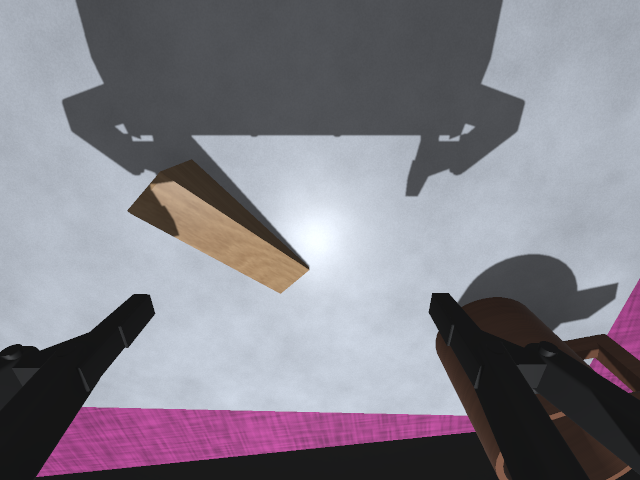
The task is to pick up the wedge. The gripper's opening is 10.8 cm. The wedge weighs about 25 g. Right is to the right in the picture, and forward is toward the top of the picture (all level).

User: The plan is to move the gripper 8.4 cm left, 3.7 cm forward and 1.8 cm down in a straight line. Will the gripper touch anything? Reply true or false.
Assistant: false
